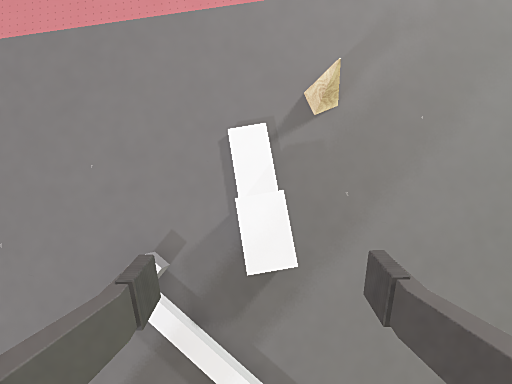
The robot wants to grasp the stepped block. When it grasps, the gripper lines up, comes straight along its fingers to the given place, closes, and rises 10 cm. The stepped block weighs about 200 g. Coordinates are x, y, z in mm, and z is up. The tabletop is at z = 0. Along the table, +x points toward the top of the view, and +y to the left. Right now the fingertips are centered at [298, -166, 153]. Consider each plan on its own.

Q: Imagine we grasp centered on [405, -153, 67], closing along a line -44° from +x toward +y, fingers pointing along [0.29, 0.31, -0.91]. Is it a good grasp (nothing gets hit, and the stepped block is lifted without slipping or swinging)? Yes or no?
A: No

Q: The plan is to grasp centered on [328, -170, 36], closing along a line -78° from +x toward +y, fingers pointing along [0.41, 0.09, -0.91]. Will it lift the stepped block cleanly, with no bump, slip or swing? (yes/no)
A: yes
